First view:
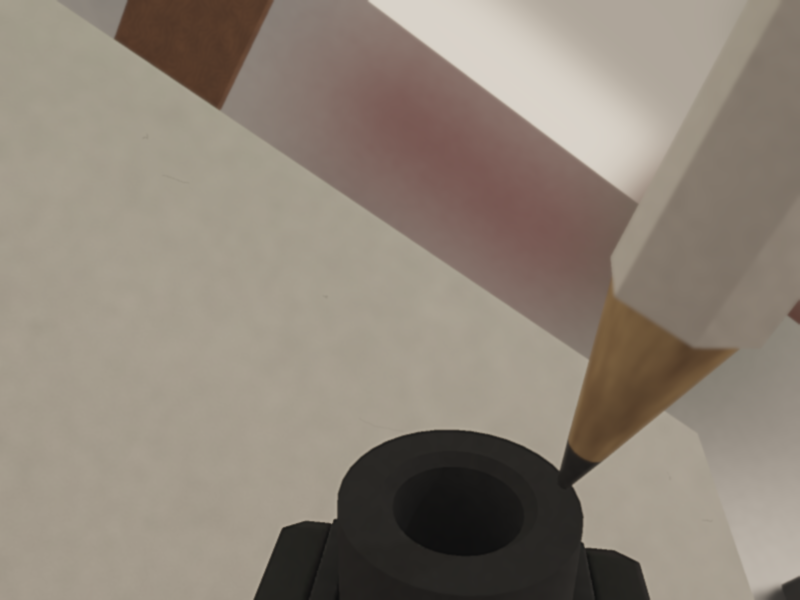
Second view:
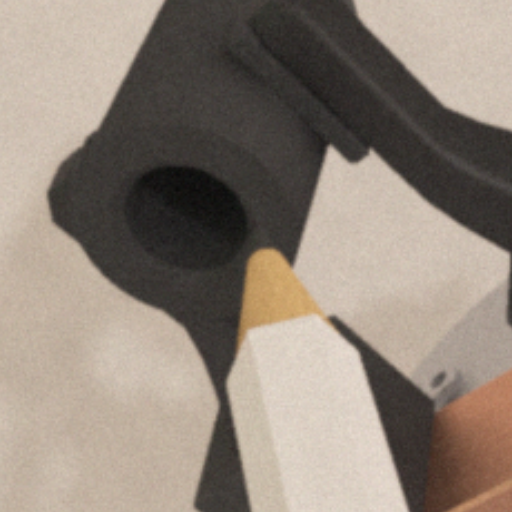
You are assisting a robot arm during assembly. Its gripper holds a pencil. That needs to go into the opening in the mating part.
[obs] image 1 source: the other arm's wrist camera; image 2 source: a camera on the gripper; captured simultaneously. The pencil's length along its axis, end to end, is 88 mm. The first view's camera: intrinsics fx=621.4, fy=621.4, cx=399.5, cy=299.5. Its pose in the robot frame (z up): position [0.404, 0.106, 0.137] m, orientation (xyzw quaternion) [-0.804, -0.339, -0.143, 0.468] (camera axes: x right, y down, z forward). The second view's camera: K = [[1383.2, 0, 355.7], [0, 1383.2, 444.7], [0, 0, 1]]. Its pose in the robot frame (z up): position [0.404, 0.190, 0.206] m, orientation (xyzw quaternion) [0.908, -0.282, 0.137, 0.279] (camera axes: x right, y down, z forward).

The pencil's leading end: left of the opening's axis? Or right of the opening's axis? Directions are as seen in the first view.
Right

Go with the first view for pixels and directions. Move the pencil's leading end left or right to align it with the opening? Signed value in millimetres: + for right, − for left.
-7.4

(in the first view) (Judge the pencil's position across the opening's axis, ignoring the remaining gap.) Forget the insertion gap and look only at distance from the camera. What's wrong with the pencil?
Too close to the camera.

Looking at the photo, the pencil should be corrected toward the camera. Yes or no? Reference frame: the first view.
No

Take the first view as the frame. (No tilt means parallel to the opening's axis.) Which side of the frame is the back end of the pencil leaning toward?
Right

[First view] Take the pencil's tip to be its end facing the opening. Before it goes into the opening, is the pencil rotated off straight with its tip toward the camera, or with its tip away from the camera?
It's rotated with its tip away from the camera.

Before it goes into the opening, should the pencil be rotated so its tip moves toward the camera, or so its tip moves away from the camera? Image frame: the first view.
It should be rotated so its tip moves toward the camera.
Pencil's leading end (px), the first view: [563, 483]
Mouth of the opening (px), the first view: [458, 497]
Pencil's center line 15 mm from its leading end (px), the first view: [670, 317]
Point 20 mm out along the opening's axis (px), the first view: [473, 249]
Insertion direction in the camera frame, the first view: [-0.01, 0.93, 0.37]
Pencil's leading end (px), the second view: [258, 234]
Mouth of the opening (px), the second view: [183, 226]
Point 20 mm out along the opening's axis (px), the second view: [117, 393]
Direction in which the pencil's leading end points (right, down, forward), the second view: [-0.19, -0.66, 0.73]
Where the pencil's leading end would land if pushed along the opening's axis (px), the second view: [268, 202]
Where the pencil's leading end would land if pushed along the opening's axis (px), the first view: [556, 531]

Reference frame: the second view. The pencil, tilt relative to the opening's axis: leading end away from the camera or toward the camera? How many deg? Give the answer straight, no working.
9 degrees away

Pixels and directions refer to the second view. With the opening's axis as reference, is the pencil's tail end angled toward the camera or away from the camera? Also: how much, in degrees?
9 degrees toward

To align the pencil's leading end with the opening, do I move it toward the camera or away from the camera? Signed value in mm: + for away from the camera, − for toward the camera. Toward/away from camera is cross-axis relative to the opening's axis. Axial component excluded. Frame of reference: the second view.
5.2

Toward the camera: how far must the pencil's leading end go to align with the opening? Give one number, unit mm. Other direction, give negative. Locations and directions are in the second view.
-5.2
